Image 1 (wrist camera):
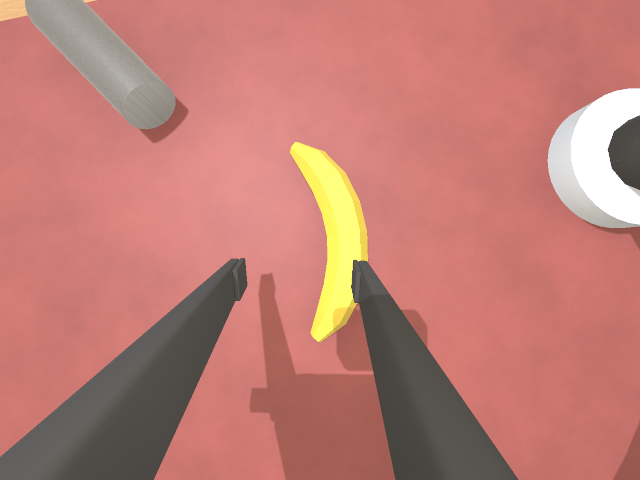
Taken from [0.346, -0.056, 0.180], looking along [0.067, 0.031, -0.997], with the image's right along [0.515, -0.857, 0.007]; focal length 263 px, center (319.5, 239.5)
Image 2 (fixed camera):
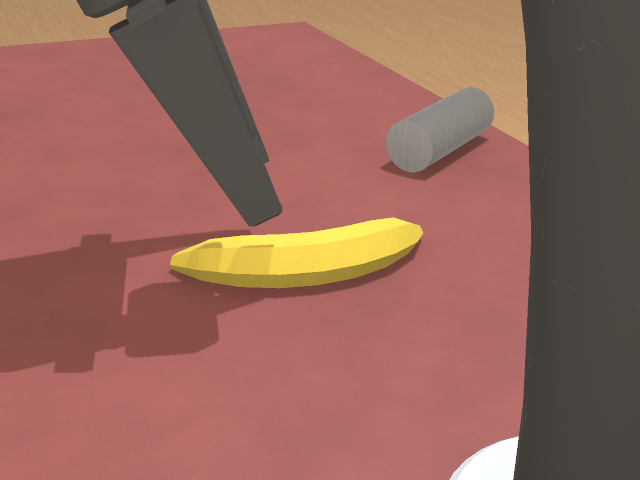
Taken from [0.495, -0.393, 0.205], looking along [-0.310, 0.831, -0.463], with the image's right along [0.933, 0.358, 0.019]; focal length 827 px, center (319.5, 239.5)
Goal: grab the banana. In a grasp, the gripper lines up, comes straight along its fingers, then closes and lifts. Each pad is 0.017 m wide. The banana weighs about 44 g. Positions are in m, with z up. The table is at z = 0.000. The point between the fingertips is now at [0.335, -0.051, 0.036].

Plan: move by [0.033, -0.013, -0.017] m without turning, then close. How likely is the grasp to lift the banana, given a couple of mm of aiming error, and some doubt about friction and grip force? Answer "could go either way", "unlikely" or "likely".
could go either way

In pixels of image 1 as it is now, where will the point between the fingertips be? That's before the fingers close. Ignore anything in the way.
[347, 236]

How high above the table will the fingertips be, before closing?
0.019 m

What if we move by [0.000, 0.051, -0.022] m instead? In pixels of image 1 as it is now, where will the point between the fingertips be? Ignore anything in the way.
[232, 228]

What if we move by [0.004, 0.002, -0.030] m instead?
[303, 264]

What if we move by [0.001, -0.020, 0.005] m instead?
[332, 290]

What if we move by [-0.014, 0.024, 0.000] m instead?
[248, 272]

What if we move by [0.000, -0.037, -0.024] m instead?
[352, 301]
